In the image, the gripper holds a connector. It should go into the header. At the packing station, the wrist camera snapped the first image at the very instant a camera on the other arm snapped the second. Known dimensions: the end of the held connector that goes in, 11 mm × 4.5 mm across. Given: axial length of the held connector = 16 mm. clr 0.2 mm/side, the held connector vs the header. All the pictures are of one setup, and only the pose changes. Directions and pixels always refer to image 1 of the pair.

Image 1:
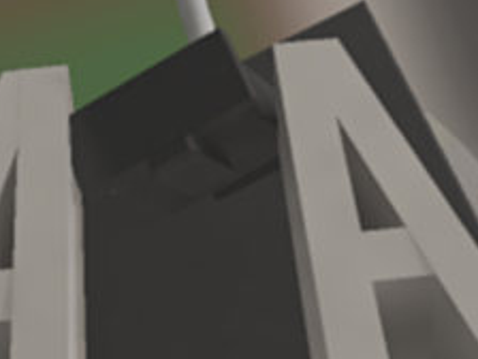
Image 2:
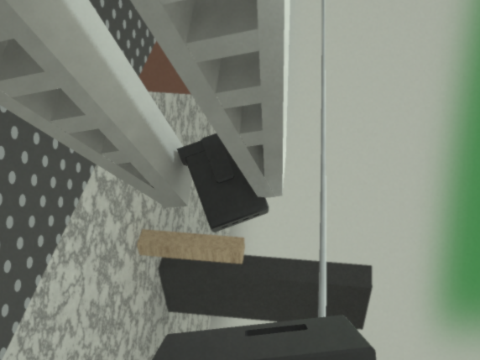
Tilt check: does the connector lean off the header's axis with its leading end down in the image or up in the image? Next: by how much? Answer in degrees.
down, 5.0 degrees

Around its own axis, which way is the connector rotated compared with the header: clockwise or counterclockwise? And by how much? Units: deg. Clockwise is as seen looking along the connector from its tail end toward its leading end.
counterclockwise, 0.8 degrees

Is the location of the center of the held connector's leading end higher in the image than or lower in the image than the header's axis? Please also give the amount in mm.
lower, 2.1 mm

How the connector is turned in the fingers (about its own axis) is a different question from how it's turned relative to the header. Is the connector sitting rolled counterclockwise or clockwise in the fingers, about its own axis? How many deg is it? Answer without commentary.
counterclockwise, 19.7 degrees

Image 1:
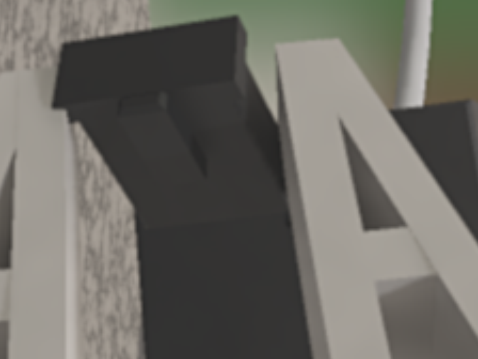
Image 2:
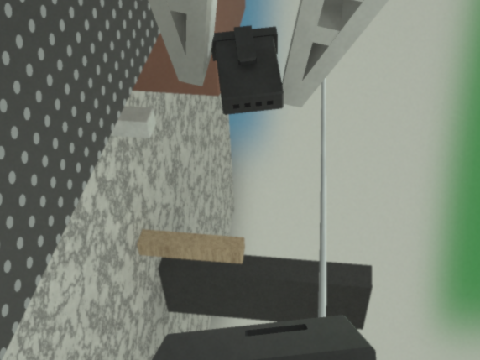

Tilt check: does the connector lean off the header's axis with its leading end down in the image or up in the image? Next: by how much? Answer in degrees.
down, 30.2 degrees

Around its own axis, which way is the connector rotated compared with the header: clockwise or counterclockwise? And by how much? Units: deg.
0.0 degrees

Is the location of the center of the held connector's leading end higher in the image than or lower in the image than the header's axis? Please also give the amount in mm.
0.0 mm

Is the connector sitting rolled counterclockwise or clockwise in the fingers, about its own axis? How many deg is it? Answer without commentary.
clockwise, 9.3 degrees

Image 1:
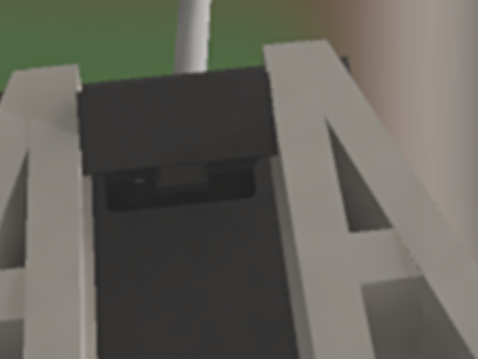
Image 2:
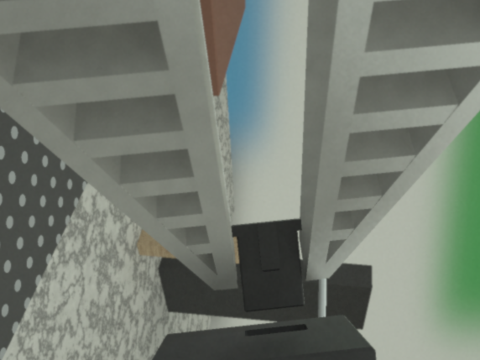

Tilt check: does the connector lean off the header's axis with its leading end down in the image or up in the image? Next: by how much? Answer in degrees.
0.0 degrees

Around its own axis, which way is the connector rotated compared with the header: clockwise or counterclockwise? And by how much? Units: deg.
0.0 degrees

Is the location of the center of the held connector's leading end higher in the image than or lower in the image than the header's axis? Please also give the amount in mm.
higher, 1.6 mm

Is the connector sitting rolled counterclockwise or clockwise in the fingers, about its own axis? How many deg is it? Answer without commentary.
0.0 degrees
